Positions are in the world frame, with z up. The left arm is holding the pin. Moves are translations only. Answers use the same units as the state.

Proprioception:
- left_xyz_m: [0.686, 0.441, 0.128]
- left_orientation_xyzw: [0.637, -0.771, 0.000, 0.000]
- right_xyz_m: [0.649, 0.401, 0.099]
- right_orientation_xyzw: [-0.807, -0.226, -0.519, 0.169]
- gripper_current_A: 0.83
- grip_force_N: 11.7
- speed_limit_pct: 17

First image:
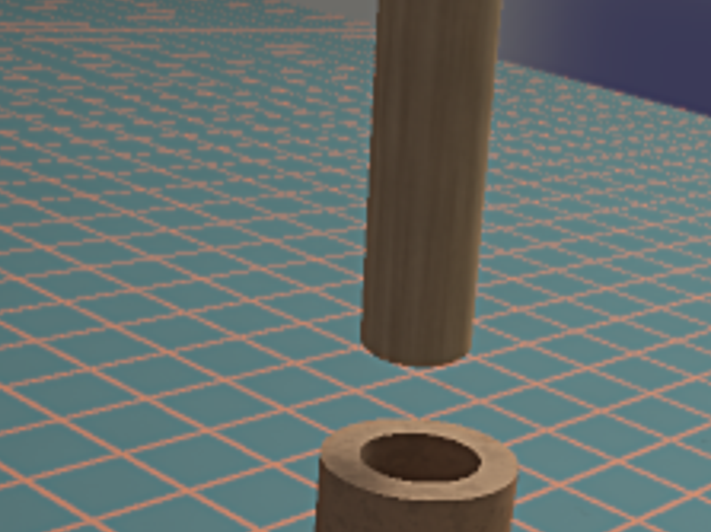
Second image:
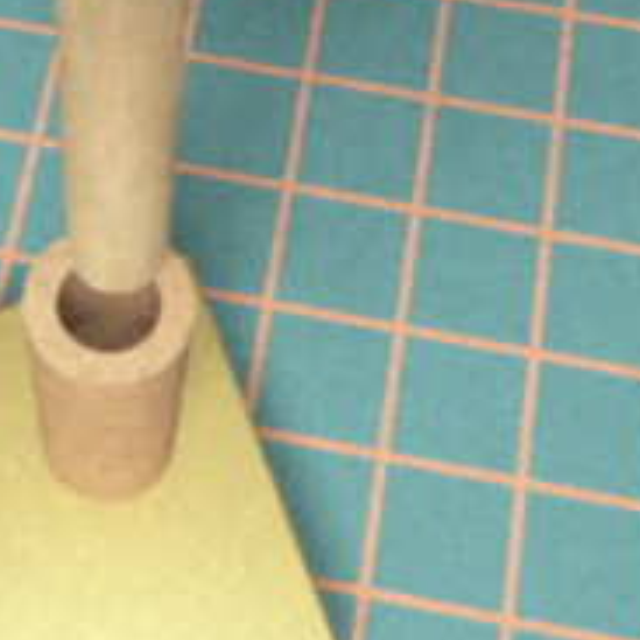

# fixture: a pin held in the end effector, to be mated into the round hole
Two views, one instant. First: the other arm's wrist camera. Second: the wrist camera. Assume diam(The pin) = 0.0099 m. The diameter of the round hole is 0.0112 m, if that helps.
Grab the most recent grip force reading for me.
11.7 N
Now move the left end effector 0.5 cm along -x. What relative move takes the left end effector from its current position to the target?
[-0.005, 0.000, 0.000]
